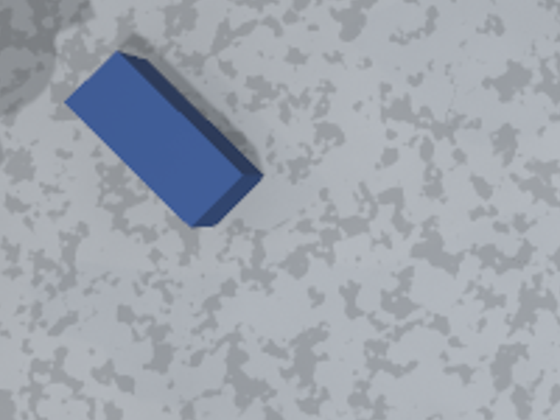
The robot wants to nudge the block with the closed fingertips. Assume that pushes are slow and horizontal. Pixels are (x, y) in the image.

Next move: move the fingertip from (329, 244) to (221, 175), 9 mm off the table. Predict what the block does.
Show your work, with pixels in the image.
In the image, it goes mostly left.
The center of mass is at (167, 140).
The push's line passes through the center of mass.
Pushing left, through the center of mass, slides it with almost no turn.
Answer: It slides along with almost no turn.
